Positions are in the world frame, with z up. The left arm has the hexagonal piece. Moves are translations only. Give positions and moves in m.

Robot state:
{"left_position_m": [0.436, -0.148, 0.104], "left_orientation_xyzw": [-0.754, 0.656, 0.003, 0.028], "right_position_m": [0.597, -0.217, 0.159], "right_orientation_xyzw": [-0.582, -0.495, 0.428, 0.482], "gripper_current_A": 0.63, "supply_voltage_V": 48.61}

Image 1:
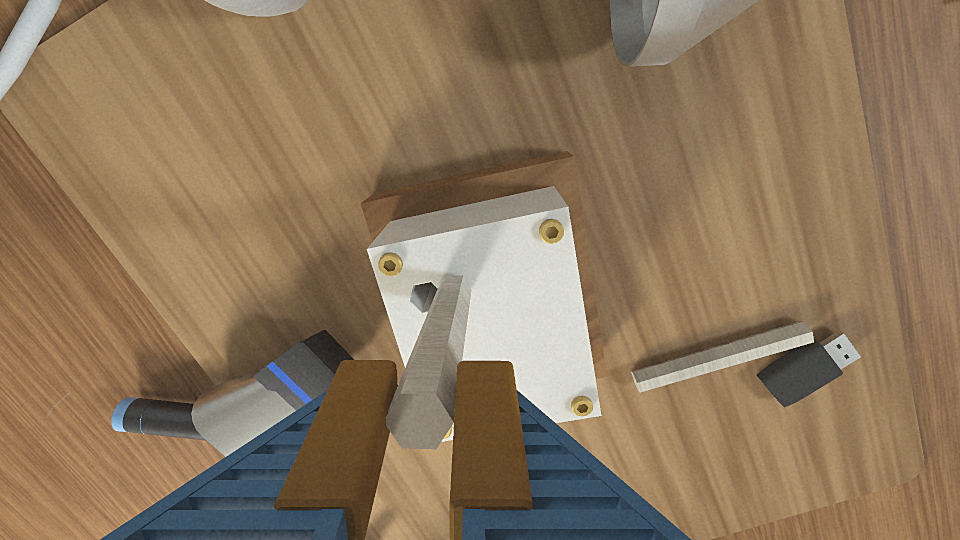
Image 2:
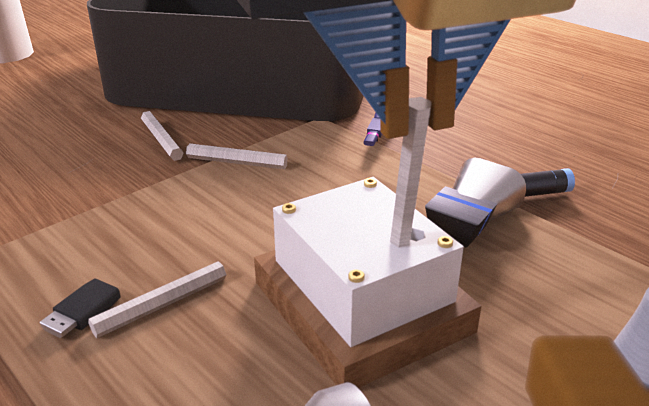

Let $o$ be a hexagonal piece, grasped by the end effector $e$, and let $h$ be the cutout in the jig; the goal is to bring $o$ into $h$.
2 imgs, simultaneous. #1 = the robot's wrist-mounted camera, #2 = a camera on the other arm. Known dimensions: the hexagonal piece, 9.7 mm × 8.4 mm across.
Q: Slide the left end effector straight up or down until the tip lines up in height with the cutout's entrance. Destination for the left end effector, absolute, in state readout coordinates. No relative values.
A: [0.436, -0.148, 0.103]
